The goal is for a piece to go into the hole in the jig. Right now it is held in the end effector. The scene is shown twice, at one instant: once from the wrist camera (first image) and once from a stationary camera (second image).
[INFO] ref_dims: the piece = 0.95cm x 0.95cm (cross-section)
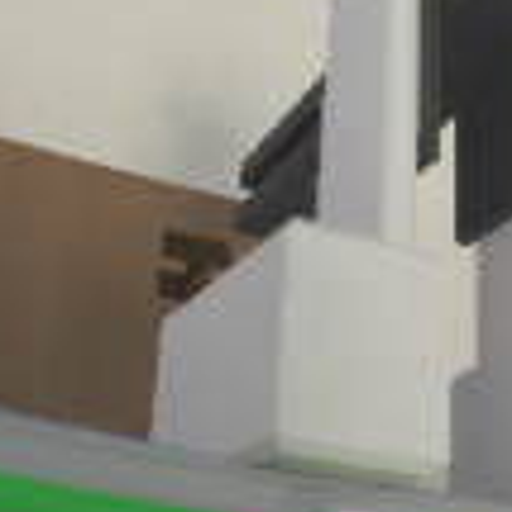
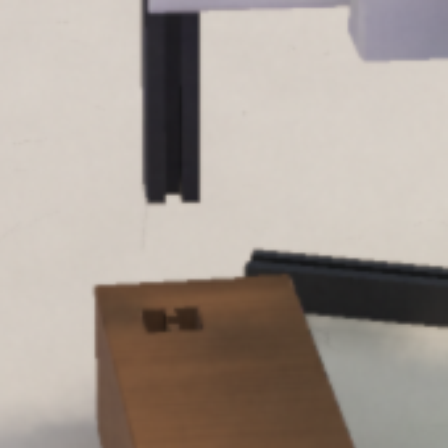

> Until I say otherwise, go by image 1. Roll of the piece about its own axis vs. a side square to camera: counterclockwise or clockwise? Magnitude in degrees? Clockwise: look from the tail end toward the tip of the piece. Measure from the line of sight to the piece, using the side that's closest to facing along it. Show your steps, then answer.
Across its tip, its midline runs from (237, 197) to (308, 214)
Square to the camera, that would run from (246, 179) to (300, 232)
So it's rolled about 36° counterclockwise
So: 36° counterclockwise

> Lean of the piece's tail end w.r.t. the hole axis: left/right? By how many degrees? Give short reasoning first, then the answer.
Tip at (273, 206)
30 mm back along its center line: (379, 101)
If it were straight, that would be at (392, 105)
The difference has a component of 13.7 px left
At about 8.55 px/mm, that's 13.7 / 8.55 = 1.6 mm
Its tail end leans asin(1.6 / 30) = 3° that way, so its tip points right
So: 3° left

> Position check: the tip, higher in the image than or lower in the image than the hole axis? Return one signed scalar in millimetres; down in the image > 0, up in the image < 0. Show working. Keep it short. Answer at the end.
Tip at (273, 206), hole at (197, 269)
Gap along the axis ≈ 25.2 mm
Pushed straight in, it lands at (197, 269)
Its miss has a component of 0.1 px up in the image
Scale that way ≈ 6.48 px/mm
Offset = 0.1 / 6.48 = 0.0 mm
So: 0.0

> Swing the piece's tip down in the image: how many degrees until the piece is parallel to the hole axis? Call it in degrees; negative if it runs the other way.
0

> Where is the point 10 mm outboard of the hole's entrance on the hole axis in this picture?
(225, 246)

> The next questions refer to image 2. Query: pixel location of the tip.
(171, 191)

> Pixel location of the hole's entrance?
(172, 318)

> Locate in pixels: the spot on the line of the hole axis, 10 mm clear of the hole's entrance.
(171, 268)

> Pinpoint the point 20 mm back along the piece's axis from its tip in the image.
(170, 89)

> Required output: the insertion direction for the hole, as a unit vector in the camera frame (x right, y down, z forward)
[-0.02, 0.89, 0.45]

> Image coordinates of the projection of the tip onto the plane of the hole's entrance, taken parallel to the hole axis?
(172, 318)

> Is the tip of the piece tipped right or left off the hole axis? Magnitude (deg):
0°
